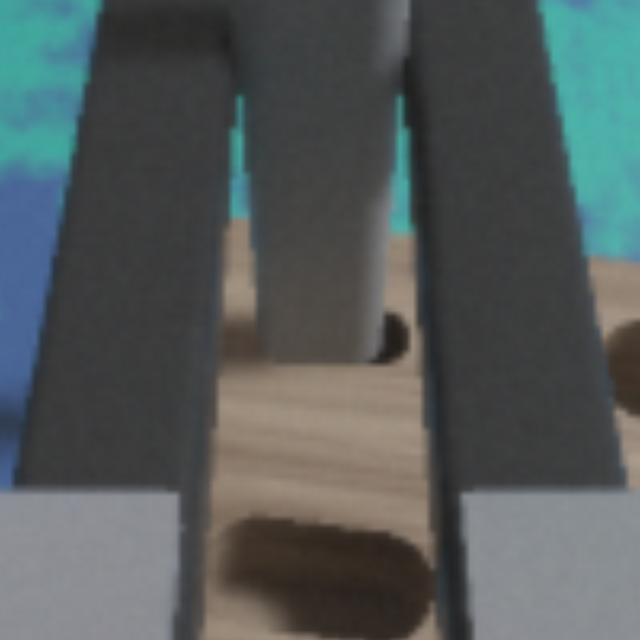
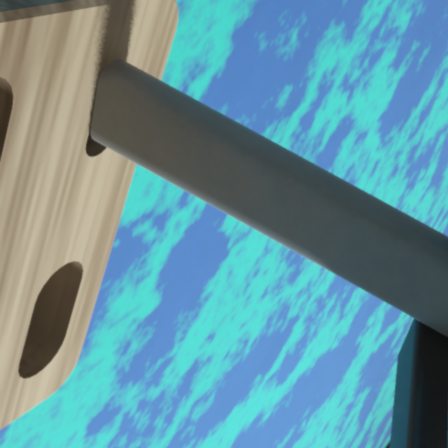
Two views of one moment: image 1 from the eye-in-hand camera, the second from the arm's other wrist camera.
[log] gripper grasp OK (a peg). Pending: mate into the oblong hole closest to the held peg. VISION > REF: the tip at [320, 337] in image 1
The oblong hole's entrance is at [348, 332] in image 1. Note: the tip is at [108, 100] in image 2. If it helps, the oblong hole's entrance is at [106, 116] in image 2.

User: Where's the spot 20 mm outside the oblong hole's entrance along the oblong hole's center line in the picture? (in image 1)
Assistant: [354, 267]
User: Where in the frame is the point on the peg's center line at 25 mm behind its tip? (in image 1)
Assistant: [320, 254]
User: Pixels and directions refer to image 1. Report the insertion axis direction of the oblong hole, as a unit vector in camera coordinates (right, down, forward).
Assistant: [-0.02, 0.54, 0.84]
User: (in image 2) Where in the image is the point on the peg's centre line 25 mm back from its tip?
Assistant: [238, 171]
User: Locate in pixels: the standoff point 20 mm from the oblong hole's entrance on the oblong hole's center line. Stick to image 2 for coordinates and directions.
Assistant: [207, 174]
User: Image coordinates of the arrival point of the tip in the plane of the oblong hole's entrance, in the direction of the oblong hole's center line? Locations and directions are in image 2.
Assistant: [106, 99]
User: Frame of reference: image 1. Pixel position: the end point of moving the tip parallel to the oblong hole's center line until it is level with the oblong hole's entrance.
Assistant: [319, 338]
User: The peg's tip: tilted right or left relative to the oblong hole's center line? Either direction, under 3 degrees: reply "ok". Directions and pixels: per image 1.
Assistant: ok
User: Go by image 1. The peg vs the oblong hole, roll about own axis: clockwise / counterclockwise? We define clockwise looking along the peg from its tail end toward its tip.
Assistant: Counterclockwise
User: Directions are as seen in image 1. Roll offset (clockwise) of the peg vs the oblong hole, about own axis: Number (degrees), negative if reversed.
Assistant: -7
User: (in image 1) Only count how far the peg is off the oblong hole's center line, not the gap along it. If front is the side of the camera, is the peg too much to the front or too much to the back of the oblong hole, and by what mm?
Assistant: Too much to the front, 1.1 mm.
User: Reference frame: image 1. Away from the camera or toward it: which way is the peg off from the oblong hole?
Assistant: toward
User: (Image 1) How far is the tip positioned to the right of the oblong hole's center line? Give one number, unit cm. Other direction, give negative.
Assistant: -0.34
